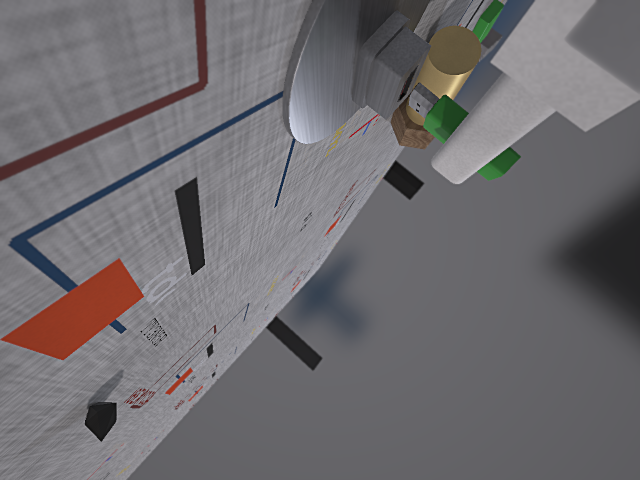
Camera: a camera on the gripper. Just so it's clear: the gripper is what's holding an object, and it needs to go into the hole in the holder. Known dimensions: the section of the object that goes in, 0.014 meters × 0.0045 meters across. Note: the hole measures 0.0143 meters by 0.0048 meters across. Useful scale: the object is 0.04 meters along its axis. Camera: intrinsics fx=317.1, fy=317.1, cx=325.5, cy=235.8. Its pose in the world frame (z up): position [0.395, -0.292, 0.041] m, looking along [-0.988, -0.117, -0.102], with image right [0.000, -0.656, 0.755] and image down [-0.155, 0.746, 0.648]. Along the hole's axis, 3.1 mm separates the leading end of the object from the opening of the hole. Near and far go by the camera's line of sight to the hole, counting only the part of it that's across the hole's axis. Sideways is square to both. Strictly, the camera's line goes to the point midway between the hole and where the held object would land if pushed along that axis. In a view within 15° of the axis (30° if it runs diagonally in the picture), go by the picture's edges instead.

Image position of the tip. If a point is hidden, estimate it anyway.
[413, 95]
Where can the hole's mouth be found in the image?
[406, 86]
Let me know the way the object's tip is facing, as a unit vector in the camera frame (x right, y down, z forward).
[-0.73, -0.67, 0.11]
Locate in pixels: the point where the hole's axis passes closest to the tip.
[413, 91]
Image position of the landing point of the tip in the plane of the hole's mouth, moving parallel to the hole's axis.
[406, 89]
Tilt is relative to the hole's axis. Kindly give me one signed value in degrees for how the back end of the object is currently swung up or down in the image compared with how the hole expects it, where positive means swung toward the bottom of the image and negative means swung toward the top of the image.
+2°
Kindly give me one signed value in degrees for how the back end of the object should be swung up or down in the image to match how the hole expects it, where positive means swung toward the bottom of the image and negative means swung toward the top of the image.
-2°
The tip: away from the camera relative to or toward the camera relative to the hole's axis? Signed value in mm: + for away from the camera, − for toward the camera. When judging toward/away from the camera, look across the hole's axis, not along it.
3.5
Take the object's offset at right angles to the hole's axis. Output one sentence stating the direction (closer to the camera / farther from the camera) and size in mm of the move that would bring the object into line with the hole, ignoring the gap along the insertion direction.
Move it 3.5 mm closer to the camera.
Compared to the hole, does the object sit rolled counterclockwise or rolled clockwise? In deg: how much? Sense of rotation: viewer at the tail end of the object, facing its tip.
counterclockwise, 18°
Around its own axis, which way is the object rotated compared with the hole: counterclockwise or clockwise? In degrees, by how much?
counterclockwise, 18°
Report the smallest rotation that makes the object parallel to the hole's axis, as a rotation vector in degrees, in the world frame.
[2, 0, 0]
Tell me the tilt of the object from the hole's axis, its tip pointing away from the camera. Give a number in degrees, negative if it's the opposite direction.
1
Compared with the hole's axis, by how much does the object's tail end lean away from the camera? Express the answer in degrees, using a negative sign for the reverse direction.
-1
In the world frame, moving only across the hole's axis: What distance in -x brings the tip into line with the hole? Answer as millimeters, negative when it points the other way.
-3.3
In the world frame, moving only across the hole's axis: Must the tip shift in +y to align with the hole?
yes
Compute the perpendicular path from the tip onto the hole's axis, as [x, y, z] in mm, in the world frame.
[3.3, 1.3, 0.0]
